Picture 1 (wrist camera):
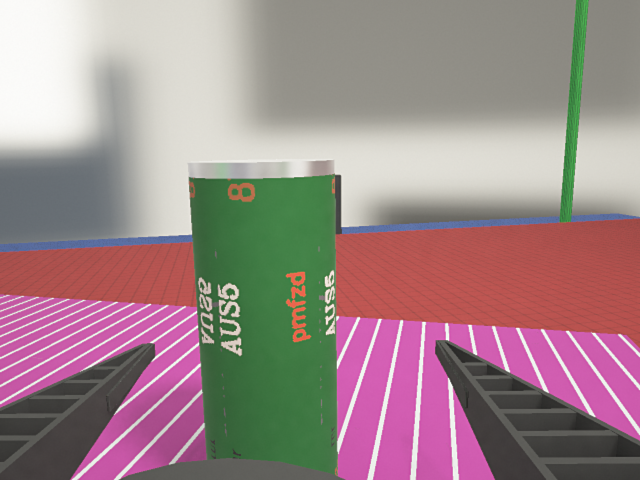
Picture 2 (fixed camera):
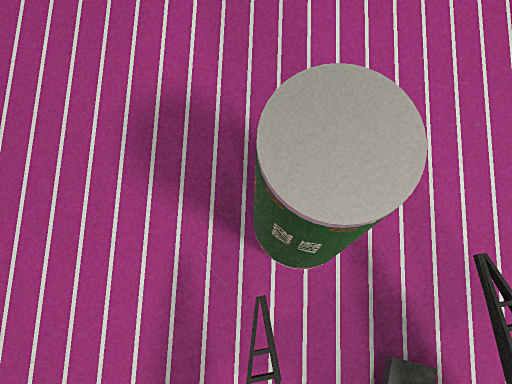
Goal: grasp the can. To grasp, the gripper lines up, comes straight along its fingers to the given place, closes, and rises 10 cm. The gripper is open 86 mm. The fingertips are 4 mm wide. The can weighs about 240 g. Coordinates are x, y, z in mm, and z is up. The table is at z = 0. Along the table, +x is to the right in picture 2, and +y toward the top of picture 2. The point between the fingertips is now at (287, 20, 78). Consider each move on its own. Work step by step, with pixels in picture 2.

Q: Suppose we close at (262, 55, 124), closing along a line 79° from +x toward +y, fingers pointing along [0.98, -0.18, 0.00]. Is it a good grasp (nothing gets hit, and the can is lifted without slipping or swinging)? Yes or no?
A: Open fingertips: (301, 285) and (341, 38)
Their height above the table: 124 mm
Way in: clear.
The fingers overlap it by 22 mm from their tips.
Width at the pads: 51 mm
Once gripped, the pads press on it about 10° from head-on.
Weight: about 240 g
Center of mass: (315, 192)
The pads can hold that.
Answer: Yes

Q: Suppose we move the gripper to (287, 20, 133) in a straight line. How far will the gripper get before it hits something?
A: Path of the gripper's tip: (371, 274) to (413, 258)
Height above the table: 78 mm to 133 mm
Nothing is in the way.
Answer: All the way

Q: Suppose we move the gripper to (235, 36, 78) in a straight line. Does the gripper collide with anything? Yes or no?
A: Path of the gripper's tip: (371, 274) to (242, 235)
Height above the table: 78 mm to 78 mm
After 43 mm, a finger hits the can at (372, 222).
Answer: Yes
